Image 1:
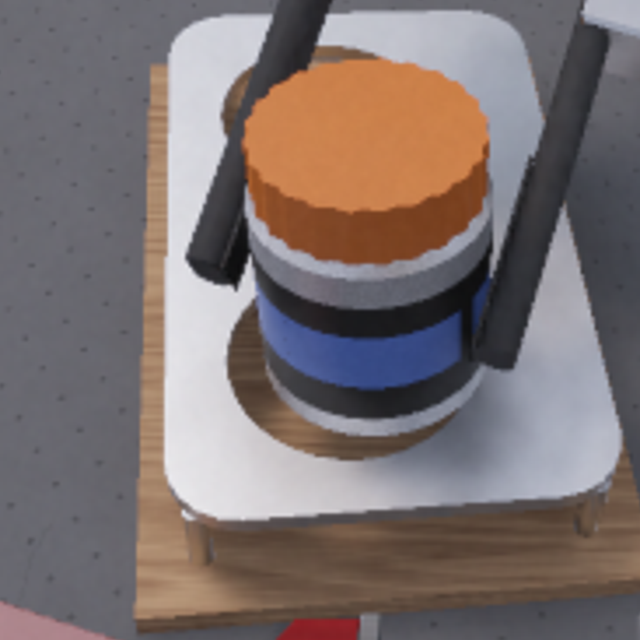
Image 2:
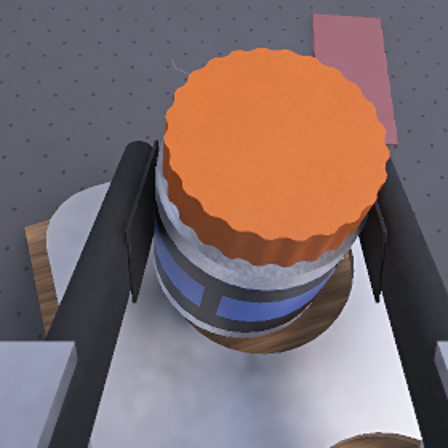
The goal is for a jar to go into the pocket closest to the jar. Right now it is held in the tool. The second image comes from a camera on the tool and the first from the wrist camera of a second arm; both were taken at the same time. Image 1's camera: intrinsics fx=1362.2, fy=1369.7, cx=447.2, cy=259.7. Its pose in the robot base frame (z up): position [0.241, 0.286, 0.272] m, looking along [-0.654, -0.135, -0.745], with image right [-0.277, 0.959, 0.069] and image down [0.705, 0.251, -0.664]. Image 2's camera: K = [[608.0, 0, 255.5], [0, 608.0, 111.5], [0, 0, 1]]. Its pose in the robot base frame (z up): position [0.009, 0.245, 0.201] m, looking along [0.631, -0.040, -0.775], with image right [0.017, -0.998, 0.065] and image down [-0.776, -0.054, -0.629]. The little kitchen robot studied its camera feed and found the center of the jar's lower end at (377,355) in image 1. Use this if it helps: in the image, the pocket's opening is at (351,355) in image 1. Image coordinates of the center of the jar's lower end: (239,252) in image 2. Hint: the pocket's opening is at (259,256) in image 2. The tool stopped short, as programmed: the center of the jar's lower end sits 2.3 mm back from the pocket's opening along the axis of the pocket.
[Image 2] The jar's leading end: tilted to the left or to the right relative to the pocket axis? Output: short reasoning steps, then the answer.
Leading end at (239,252)
50 mm back along its center line: (272,152)
If it were straight, that would be at (250,138)
The difference has a component of 23.8 px to the right
At about 5.11 px/mm, that's 23.8 / 5.11 = 4.7 mm
Its upper end leans asin(4.7 / 50) = 5° that way, so its leading end points to the left
Answer: Left
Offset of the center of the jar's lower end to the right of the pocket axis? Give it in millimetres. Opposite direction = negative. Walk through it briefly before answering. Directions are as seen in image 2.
Leading end at (239,252), pocket at (259,256)
Gap along the axis ≈ 2.3 mm
Pushed straight in, it lands at (239,256)
Its miss has a component of 20.7 px to the left
Scale that way ≈ 3.79 px/mm
Offset = 20.7 / 3.79 = 5.5 mm
Answer: -5.5
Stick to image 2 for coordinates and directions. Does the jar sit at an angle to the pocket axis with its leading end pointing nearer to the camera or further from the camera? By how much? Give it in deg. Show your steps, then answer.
Leading end at (239,252)
50 mm back along its center line: (272,152)
If it were straight, that would be at (250,138)
The difference has a component of 11.0 px nearer to the camera
At about 4.13 px/mm, that's 11.0 / 4.13 = 2.7 mm
Its upper end leans asin(2.7 / 50) = 3° that way, so its leading end points further from the camera
Answer: Further, 3°
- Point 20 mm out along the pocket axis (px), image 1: (352,290)
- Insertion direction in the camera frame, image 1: [-0.07, 0.66, 0.74]
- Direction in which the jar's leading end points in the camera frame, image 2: [-0.15, 0.57, 0.81]
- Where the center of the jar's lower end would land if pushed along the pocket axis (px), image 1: (377,362)
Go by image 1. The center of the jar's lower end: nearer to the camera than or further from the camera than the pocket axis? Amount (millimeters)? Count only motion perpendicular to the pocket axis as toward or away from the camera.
Nearer, 1.5 mm
